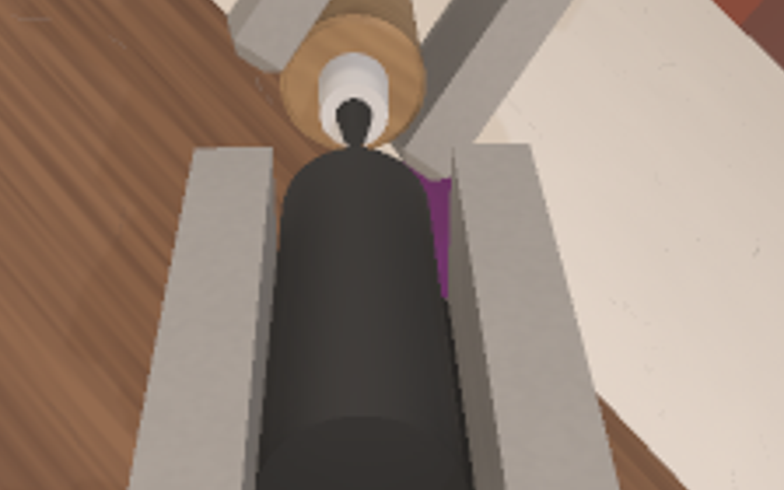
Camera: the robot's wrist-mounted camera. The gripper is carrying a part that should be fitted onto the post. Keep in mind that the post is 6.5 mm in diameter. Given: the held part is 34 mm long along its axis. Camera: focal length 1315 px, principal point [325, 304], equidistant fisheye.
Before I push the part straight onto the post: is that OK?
Yes. It's lined up and straight, so slide it straight on.
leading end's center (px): [355, 214]
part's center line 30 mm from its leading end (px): [360, 457]
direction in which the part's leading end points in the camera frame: [0.01, -0.49, 0.87]
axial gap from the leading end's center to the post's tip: 15 mm
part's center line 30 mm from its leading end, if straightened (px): [361, 457]
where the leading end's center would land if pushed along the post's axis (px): [353, 137]
